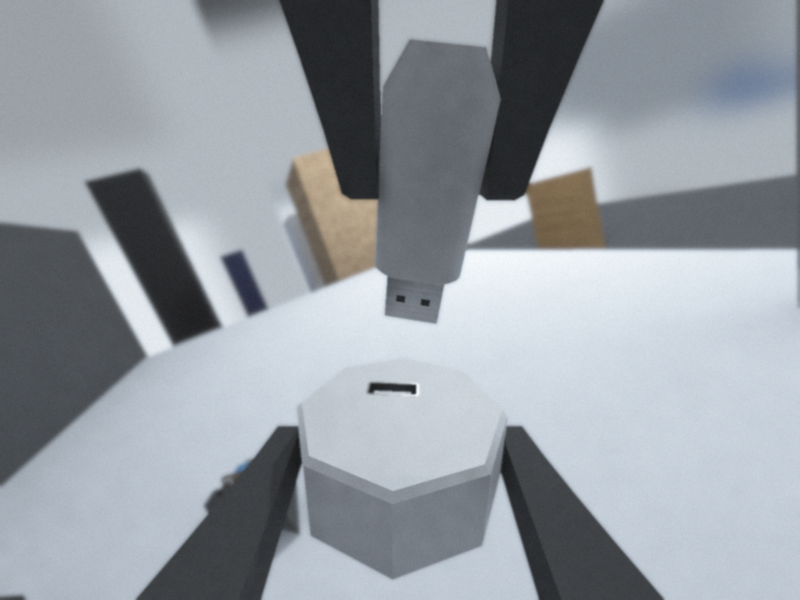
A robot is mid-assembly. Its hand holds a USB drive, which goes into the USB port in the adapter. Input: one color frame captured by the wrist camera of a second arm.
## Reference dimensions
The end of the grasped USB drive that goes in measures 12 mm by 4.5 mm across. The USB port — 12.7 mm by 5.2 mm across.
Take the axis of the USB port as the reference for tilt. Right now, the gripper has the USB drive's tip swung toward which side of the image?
Left

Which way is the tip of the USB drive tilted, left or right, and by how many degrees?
Left, 4 degrees

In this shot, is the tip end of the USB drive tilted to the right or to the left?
It's tilted to the left.

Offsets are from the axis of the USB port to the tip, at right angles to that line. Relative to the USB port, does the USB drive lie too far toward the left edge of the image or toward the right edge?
It lies too far toward the right edge.

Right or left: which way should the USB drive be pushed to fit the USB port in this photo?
It should be pushed to the left.

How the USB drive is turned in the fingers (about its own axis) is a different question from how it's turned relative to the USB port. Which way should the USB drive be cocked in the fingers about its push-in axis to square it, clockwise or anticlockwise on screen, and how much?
anticlockwise, 6°

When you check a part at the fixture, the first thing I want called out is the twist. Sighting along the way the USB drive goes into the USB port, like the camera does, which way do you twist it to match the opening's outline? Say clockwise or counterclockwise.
counterclockwise

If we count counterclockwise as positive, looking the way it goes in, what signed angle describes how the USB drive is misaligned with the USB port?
-5°

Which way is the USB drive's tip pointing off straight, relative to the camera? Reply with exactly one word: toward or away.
away

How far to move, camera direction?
4.9 mm away from the camera.
